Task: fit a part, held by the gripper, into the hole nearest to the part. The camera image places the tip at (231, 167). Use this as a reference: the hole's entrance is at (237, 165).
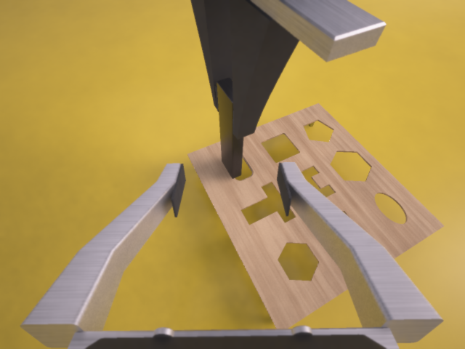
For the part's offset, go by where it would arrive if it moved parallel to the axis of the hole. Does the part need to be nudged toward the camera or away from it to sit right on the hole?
Away from it
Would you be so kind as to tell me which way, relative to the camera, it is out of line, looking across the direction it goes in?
Toward the camera
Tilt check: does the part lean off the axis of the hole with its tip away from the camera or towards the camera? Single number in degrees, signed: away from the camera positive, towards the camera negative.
0
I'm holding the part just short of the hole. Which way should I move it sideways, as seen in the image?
Right.
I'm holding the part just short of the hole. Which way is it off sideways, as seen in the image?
Left.
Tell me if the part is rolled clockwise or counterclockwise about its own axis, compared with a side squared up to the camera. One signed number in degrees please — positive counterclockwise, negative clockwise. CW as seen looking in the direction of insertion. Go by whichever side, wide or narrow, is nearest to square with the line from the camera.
27
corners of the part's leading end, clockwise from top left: (221, 160), (230, 156), (241, 175), (232, 179)
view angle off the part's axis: 34 deg
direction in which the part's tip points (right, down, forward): [0.00, 0.54, 0.84]
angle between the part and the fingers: 0 deg
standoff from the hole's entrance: 0 mm
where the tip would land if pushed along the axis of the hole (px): (231, 167)
